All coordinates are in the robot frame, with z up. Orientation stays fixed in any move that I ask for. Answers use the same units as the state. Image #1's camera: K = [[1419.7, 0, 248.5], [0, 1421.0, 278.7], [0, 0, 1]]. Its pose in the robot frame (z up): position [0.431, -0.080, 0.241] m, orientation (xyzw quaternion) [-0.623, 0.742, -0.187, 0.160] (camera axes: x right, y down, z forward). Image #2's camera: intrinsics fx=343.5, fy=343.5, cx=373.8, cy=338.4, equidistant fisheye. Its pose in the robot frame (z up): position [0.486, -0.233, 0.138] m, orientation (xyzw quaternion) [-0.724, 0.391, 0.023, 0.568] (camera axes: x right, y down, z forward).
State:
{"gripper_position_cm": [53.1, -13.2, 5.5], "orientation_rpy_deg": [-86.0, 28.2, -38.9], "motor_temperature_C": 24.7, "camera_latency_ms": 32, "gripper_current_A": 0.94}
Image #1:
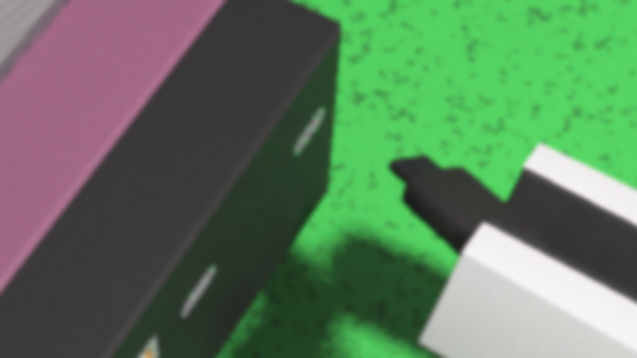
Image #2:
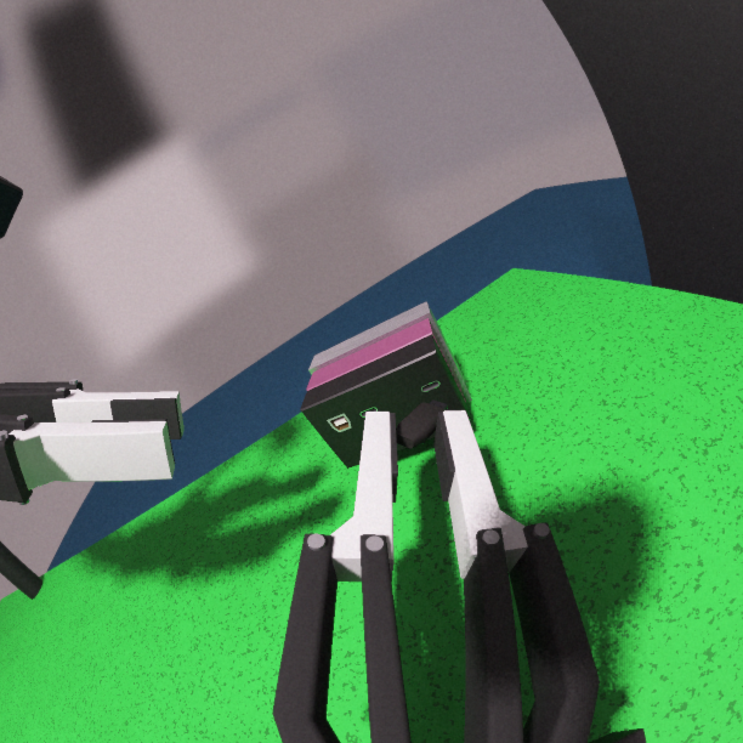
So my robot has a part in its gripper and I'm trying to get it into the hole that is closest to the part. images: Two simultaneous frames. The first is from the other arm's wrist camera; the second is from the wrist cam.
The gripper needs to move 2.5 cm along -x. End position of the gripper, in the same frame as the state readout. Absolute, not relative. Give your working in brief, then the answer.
Now at [53.1, -13.2, 5.5]
Move by [-2.5, 0.0, 0.0]
x: 53.1 - 2.5 = 50.6
y: -13.2 + 0.0 = -13.2
z: 5.5 + 0.0 = 5.5
Final answer: [50.6, -13.2, 5.5]
